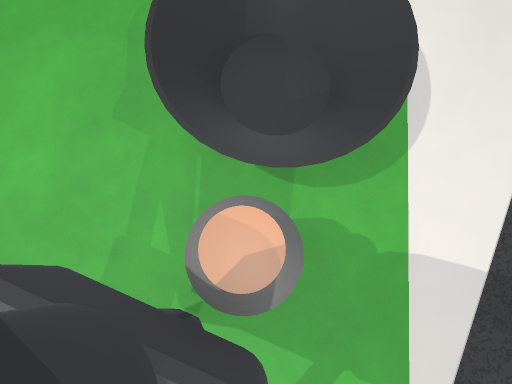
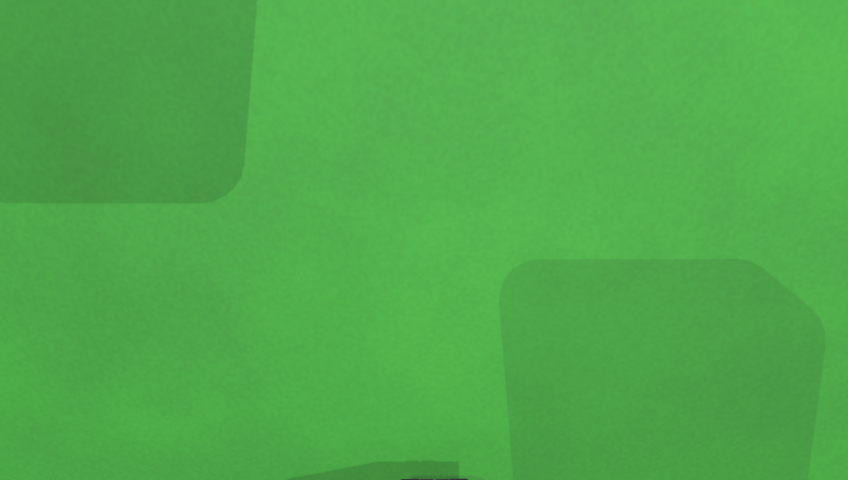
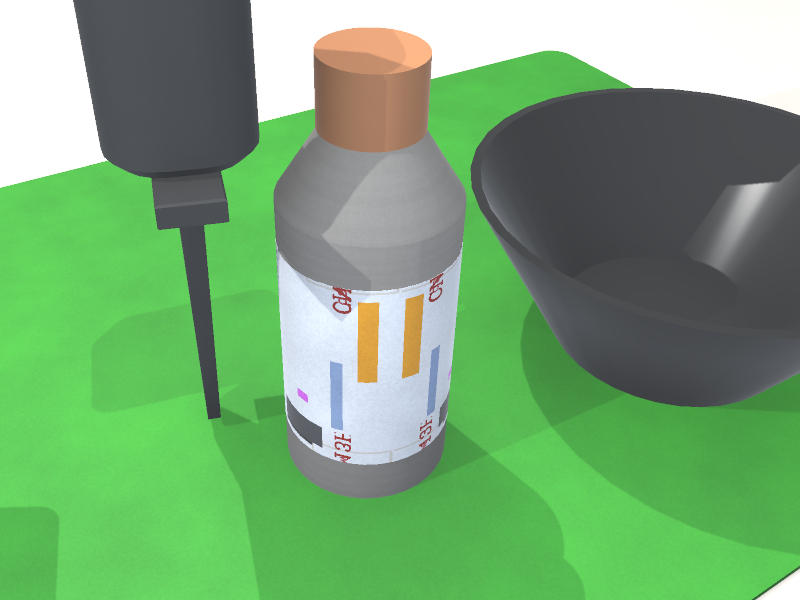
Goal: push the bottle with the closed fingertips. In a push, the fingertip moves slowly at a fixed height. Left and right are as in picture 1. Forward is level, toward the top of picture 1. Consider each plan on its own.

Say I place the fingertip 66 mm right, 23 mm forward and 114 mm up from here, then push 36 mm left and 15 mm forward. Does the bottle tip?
Yes

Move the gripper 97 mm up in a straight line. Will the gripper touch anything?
No.

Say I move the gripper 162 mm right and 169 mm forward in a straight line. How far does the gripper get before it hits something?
About 16 mm
